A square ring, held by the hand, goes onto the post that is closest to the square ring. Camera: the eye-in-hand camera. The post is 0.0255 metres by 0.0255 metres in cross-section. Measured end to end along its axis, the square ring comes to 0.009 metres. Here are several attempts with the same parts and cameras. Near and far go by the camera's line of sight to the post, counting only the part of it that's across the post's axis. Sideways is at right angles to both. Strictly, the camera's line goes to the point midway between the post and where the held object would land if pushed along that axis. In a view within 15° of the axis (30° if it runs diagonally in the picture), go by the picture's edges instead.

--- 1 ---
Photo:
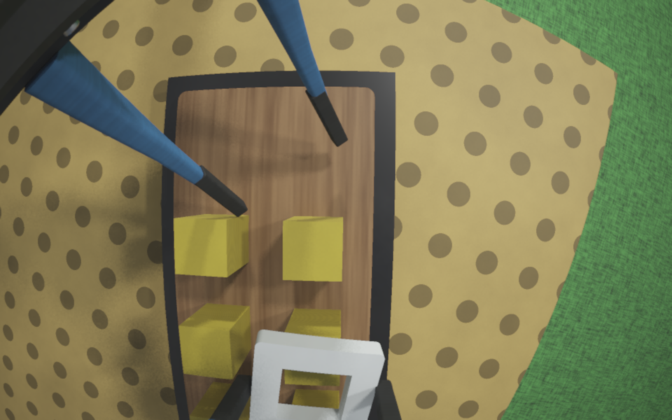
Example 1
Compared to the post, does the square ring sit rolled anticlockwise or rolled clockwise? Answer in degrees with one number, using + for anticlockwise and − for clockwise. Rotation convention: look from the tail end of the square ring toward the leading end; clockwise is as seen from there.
-8.2
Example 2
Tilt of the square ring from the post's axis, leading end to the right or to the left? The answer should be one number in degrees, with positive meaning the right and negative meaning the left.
-6.9
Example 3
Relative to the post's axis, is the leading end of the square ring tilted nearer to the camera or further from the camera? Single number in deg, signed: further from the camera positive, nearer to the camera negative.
-10.4
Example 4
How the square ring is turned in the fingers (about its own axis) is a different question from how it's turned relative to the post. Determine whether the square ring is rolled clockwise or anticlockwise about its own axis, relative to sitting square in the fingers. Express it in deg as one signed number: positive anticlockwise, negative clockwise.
-8.7
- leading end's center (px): (312, 383)
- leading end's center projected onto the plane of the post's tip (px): (315, 363)

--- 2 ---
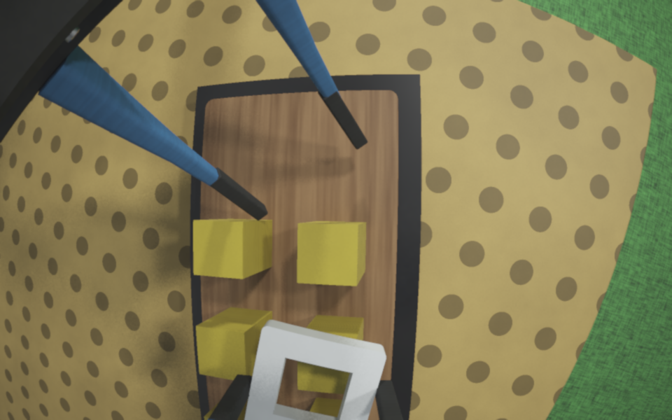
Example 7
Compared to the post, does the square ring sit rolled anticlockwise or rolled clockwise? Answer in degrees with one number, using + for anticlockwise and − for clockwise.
-12.2
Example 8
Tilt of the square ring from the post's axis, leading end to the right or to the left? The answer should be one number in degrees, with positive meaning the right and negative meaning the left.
-7.7
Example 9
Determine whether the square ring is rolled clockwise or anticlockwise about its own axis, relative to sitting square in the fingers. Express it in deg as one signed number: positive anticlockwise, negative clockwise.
-12.2
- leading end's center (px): (313, 384)
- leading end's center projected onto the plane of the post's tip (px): (320, 370)

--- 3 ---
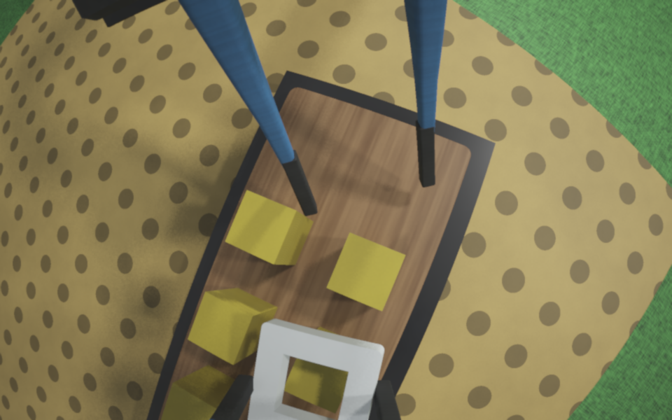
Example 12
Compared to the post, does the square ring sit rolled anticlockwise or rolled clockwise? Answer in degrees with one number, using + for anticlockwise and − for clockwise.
11.4
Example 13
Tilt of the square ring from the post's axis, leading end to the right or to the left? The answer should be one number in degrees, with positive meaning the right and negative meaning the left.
4.0
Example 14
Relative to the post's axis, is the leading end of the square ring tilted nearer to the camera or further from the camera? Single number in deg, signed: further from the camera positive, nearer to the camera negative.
-5.6
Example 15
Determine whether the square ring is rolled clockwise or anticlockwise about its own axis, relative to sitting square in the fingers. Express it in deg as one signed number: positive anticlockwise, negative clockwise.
-9.8
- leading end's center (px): (316, 385)
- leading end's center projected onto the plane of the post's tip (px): (320, 378)

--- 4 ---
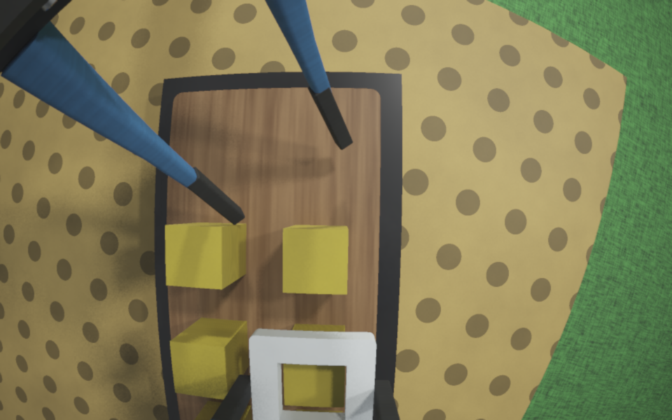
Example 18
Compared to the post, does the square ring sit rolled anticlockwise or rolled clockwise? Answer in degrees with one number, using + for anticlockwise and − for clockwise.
0.0
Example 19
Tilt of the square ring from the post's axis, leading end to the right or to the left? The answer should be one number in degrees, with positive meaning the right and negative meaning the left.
0.0
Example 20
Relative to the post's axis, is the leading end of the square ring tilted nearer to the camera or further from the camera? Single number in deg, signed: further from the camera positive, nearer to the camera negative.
0.0
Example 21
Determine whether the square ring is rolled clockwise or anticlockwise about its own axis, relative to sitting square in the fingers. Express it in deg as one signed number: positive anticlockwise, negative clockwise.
0.0
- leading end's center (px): (313, 384)
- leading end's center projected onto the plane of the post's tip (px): (314, 380)

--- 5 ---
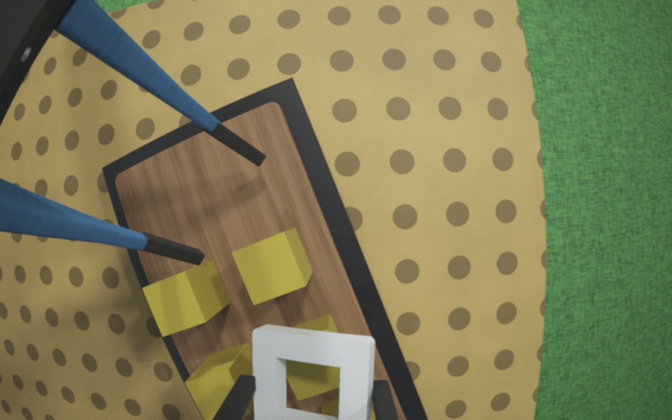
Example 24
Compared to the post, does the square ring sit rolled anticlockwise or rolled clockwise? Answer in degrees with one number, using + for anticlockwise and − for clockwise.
-22.7
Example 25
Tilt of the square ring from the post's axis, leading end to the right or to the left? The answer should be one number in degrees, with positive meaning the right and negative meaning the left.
17.6
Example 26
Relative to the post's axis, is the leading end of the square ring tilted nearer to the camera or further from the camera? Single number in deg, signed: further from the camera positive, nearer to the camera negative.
1.0
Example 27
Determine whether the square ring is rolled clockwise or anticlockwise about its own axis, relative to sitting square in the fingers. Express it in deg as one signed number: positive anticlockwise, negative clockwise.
-0.5
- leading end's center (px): (315, 385)
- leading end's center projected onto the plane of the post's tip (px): (318, 366)

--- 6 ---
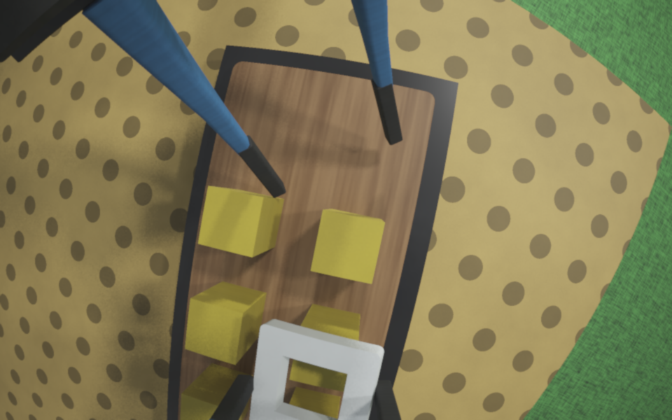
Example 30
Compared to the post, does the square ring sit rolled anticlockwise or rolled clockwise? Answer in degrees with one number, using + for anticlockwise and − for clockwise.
2.0
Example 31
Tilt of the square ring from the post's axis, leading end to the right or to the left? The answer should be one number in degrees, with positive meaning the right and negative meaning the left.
10.9
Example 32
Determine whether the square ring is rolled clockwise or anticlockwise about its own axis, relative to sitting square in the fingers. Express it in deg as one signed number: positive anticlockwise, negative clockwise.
-8.9
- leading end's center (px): (316, 385)
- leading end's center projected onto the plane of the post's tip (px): (319, 373)
